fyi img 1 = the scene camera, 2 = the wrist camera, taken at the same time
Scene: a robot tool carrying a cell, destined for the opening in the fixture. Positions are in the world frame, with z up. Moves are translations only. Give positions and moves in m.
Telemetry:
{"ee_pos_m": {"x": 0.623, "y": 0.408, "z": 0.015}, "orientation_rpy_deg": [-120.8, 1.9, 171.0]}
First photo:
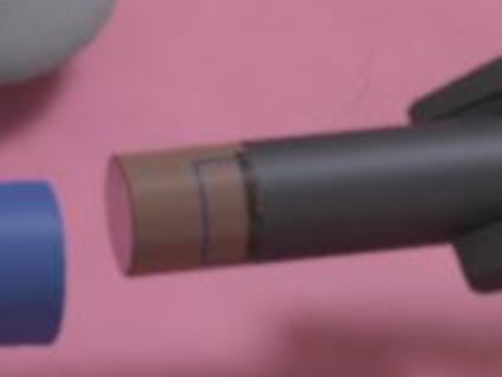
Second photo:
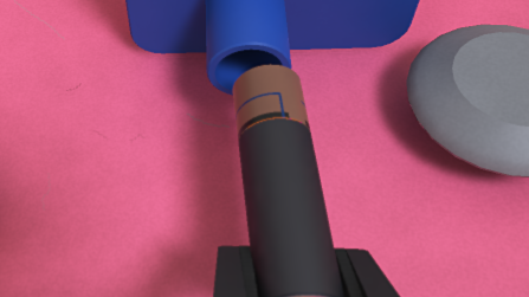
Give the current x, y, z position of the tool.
{"x": 0.623, "y": 0.408, "z": 0.015}
